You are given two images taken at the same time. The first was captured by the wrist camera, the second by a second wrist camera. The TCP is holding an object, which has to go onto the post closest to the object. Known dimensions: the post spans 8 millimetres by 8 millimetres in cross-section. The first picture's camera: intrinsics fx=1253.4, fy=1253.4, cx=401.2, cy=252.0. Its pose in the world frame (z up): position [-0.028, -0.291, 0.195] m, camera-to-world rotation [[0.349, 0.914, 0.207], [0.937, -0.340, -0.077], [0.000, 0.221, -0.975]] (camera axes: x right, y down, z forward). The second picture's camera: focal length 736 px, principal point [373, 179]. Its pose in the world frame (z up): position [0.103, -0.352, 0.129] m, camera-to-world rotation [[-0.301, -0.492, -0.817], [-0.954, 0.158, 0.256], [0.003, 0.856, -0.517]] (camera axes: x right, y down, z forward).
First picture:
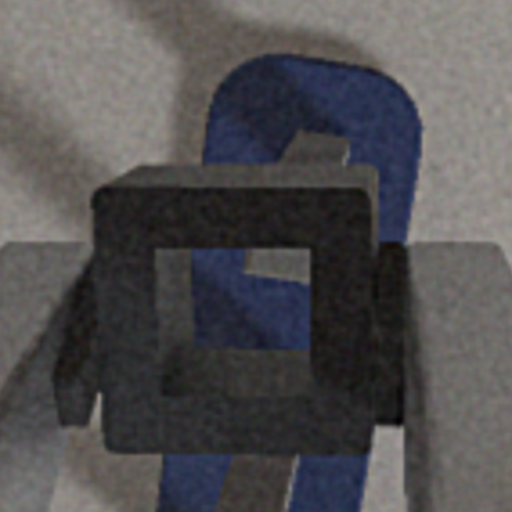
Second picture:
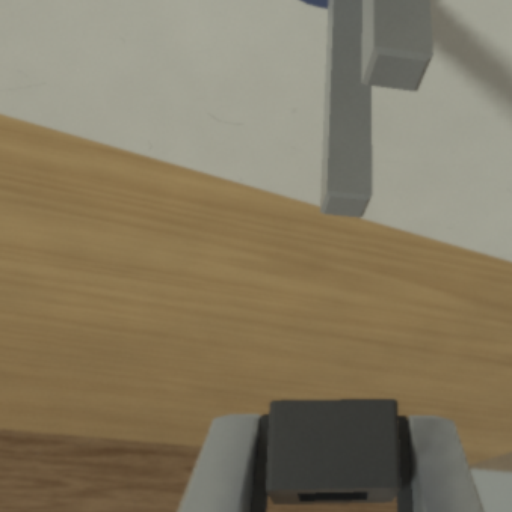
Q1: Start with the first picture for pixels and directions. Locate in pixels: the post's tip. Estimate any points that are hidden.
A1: [284, 244]

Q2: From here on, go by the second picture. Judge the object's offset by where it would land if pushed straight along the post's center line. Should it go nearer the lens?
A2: Yes

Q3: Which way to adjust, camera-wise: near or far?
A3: Near.

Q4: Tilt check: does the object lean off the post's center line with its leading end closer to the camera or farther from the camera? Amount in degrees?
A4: closer, 1°

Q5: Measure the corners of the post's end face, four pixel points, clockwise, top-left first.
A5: [330, 196], [367, 200], [359, 217], [324, 214]

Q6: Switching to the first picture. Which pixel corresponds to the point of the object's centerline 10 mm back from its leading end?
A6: [239, 315]

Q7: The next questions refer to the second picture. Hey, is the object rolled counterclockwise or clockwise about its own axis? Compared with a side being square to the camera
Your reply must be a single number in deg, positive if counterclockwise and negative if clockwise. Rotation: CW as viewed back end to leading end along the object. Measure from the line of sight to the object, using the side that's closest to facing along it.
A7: 0

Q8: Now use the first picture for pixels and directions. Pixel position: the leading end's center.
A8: [258, 284]

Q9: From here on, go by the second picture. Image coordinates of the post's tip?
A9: [345, 207]

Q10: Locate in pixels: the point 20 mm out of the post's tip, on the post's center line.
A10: [343, 314]

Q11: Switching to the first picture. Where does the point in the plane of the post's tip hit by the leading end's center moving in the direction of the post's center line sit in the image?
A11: [295, 202]

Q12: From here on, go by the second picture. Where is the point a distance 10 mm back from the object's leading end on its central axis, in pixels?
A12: [333, 480]

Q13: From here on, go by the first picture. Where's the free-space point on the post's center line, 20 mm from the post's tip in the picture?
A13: [264, 292]

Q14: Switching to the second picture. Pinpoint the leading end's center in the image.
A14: [333, 412]

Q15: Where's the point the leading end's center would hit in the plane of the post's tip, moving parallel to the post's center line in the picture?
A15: [338, 218]

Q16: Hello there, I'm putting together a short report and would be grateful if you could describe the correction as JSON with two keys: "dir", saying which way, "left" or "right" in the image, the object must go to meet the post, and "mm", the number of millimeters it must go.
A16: {"dir": "right", "mm": 1}

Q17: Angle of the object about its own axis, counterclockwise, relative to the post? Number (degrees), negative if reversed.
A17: +9

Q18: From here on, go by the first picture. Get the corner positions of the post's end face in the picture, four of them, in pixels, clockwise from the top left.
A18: [258, 209], [320, 219], [310, 279], [249, 269]
